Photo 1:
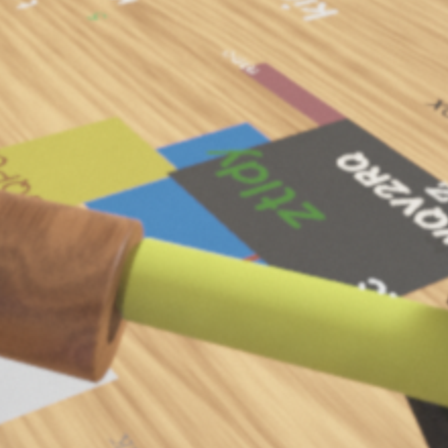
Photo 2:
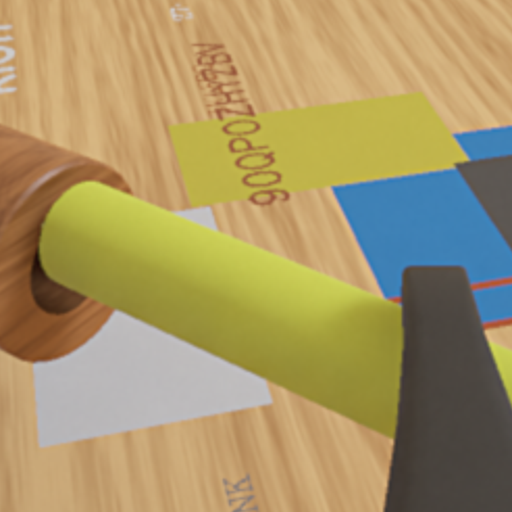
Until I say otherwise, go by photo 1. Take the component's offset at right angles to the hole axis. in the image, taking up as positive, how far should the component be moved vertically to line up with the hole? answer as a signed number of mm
-4.2 mm

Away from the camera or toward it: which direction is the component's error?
Toward the camera.

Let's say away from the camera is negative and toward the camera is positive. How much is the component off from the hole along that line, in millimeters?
+2.3 mm
